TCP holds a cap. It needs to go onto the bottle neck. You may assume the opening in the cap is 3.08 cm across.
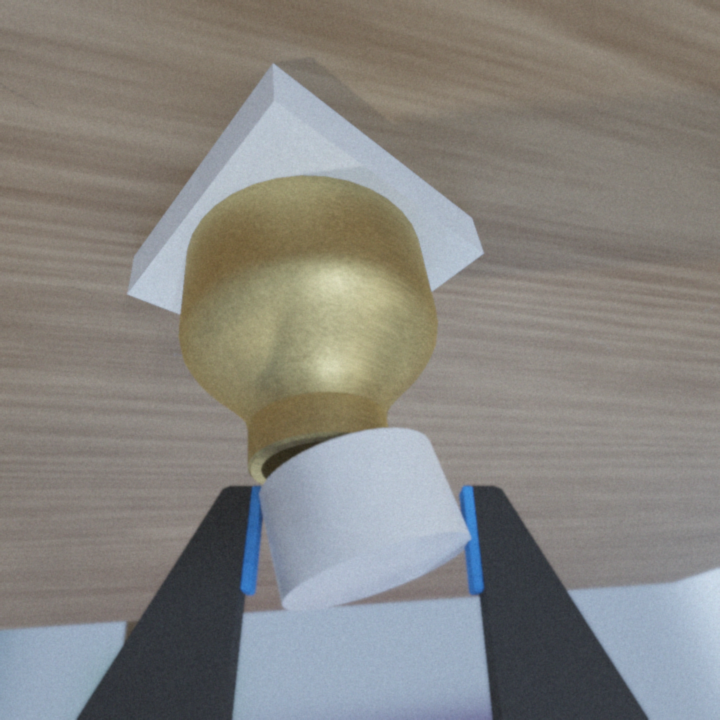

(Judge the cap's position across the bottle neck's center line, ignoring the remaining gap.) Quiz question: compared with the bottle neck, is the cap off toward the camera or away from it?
Toward it
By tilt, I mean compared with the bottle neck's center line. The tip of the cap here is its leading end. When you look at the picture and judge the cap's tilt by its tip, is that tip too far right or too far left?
The tip is too far left.
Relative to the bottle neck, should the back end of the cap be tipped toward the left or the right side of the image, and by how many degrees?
Toward the left side, 11 degrees
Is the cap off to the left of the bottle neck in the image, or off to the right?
It's off to the right.
